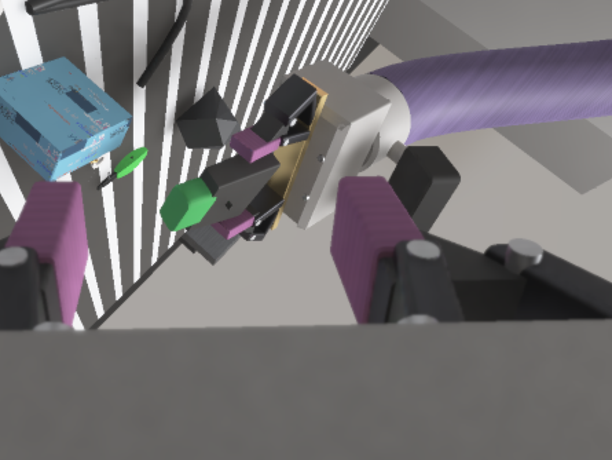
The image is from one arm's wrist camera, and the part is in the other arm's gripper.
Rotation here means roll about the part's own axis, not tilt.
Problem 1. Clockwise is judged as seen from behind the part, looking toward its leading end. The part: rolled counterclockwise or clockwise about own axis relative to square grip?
counterclockwise
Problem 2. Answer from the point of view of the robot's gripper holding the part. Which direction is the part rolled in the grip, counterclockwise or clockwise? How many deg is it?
counterclockwise, 15°
